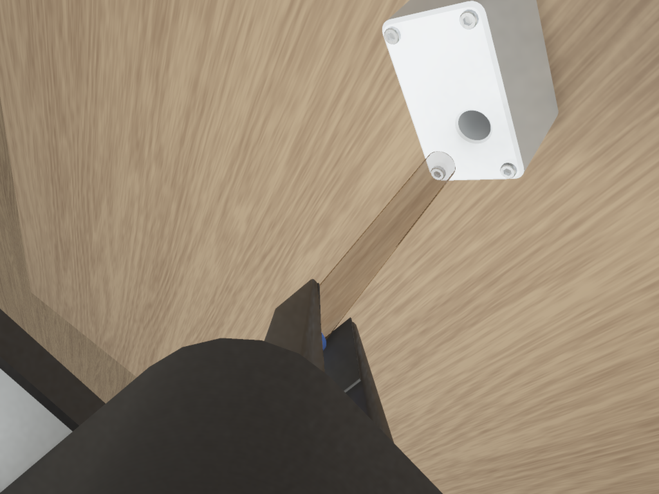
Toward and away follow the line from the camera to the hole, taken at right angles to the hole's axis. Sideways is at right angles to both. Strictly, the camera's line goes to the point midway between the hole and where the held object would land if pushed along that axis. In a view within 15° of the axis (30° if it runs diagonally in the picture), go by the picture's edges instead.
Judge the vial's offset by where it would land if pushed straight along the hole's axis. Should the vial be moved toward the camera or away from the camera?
toward the camera
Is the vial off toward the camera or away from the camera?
away from the camera
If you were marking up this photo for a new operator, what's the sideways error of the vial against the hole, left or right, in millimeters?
Left, 1.3 mm
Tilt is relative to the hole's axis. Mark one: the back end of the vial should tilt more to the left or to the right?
right
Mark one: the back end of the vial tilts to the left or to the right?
left
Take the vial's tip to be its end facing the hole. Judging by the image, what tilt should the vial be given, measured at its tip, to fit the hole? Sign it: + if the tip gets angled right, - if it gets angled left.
-2°
